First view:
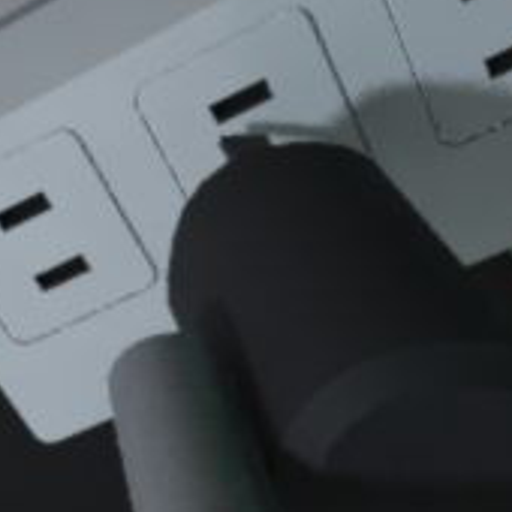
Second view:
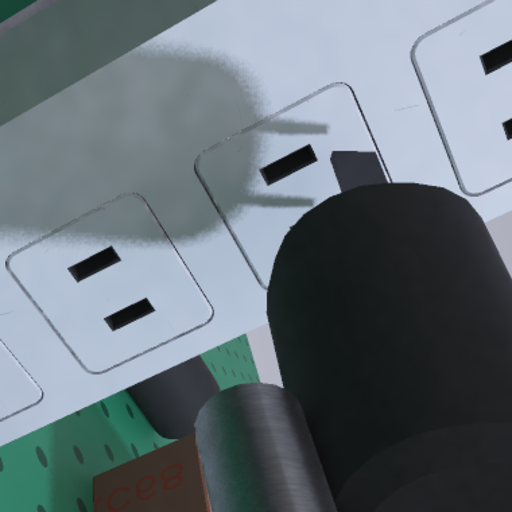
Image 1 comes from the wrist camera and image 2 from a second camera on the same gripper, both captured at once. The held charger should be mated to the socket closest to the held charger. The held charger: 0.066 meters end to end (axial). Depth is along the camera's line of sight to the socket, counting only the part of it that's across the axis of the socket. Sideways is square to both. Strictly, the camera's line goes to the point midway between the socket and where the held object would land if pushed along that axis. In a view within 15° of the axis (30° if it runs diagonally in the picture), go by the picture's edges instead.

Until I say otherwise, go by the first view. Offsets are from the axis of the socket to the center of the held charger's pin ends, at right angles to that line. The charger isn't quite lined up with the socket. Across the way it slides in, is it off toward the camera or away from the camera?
away
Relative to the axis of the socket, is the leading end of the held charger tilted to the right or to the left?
Left
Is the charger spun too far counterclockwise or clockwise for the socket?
Clockwise
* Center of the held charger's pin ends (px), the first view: (233, 180)
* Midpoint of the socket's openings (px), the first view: (258, 137)
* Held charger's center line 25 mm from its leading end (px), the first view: (290, 272)
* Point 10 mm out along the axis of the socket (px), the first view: (274, 171)
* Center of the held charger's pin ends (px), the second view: (342, 190)
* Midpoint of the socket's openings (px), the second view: (303, 194)
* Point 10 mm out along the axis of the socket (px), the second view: (319, 230)
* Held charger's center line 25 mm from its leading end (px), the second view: (379, 296)
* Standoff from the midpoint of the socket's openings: 5.3 mm
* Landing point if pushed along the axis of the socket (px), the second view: (332, 171)
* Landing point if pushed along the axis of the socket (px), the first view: (226, 162)
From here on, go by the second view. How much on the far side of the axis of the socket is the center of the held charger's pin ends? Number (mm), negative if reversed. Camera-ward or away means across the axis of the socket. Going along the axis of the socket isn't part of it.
-1.4
